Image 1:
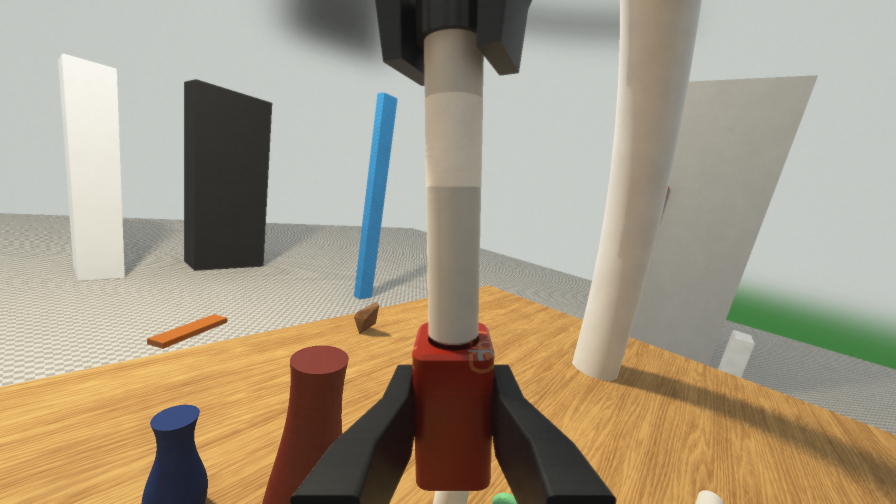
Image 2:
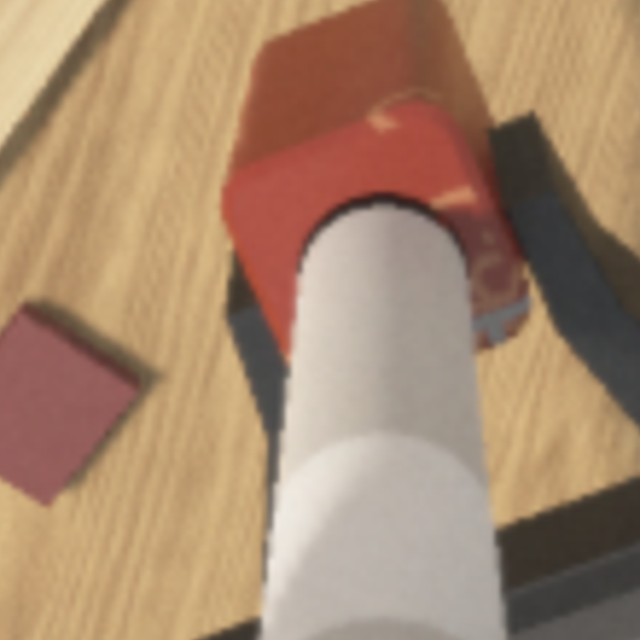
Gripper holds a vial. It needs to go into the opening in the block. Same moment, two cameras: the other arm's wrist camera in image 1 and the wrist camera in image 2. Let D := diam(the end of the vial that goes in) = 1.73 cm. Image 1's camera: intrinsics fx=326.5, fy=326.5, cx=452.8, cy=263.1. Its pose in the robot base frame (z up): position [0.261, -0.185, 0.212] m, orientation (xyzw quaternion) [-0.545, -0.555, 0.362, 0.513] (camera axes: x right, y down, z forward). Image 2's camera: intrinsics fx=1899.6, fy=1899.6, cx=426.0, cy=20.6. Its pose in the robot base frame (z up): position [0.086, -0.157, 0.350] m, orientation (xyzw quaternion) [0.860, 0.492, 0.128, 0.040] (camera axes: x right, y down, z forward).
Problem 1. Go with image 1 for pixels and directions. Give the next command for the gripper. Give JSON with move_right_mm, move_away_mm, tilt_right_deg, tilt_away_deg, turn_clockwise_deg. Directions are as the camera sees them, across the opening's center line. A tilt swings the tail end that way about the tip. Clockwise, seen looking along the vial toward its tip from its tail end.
{"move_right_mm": 0.1, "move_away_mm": 0.3, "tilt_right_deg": 0, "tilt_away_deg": 0, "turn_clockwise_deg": 0}
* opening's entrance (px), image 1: [453, 338]
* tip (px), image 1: [453, 334]
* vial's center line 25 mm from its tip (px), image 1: [453, 264]
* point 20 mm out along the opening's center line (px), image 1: [453, 283]
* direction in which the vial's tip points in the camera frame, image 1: [0.00, 0.98, 0.22]
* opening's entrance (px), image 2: [383, 273]
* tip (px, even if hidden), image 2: [383, 281]
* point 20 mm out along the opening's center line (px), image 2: [383, 356]
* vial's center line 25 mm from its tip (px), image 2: [383, 390]
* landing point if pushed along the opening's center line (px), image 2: [383, 276]
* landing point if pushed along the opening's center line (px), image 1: [453, 338]
